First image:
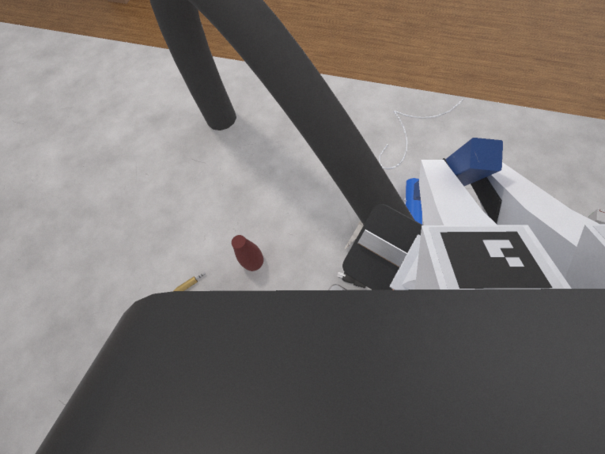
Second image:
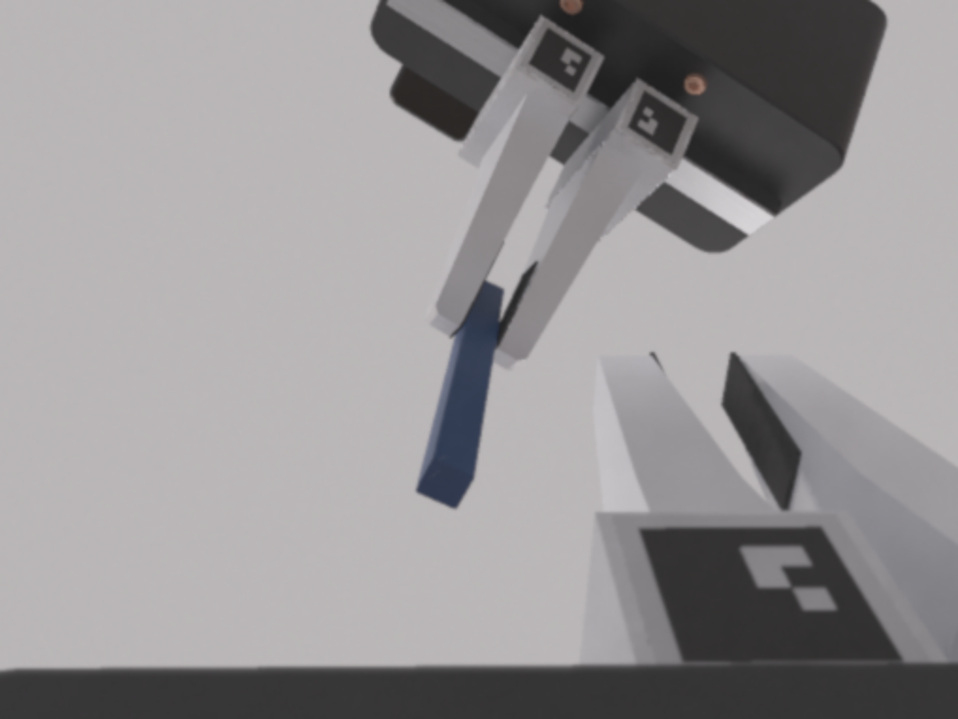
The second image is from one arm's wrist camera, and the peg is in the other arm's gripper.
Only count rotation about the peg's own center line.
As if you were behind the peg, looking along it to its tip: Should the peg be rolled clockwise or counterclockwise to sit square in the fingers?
counterclockwise
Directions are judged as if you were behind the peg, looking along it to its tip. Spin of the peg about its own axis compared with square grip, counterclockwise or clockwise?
clockwise
